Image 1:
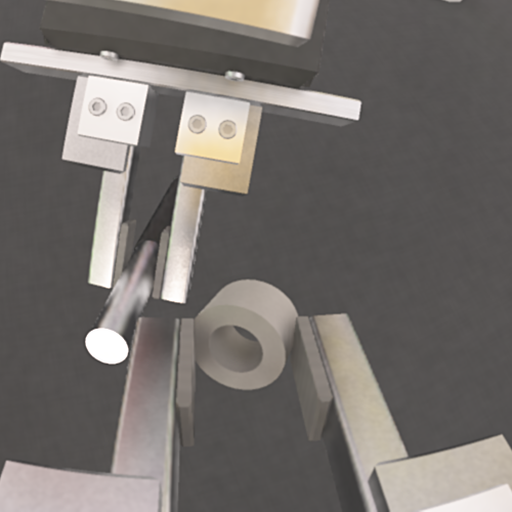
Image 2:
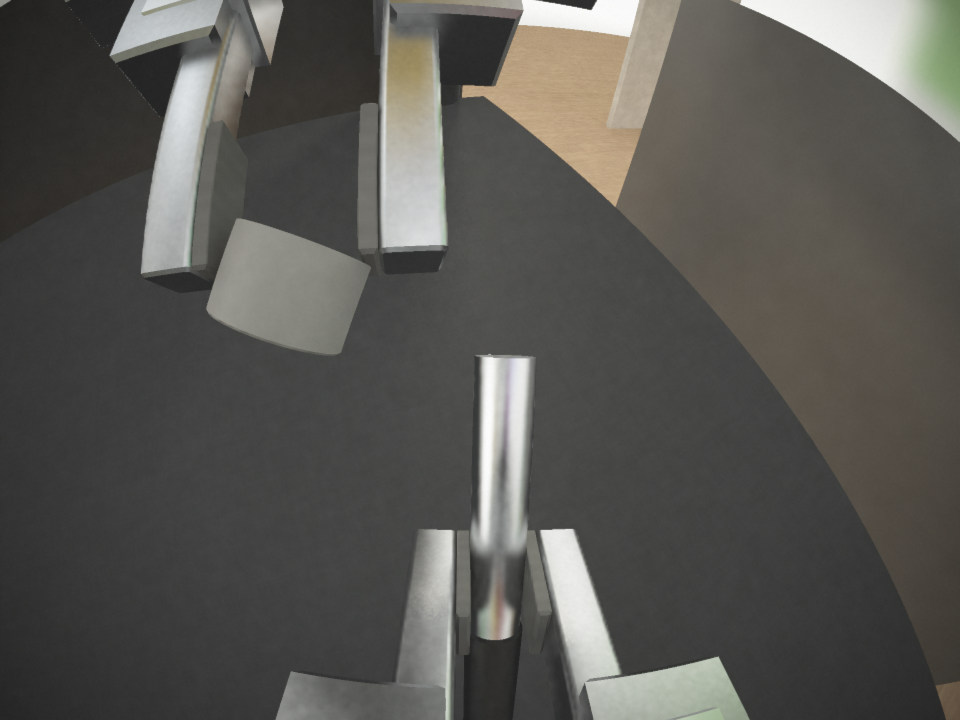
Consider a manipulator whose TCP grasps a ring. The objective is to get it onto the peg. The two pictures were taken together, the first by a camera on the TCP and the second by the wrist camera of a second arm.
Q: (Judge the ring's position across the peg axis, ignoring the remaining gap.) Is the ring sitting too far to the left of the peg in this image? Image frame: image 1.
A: No
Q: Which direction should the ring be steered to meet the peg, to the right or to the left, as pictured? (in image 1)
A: It should be steered to the left.
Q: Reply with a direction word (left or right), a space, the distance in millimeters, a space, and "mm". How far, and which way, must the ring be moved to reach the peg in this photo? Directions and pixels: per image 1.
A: left 28.0 mm
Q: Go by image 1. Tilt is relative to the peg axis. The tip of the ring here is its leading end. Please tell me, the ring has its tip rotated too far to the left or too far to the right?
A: Too far to the right.
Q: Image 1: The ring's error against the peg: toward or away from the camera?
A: Toward
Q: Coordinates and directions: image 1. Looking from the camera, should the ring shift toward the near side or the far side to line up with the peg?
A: Far side
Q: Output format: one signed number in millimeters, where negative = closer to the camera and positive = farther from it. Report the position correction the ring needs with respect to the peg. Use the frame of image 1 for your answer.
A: 18.6
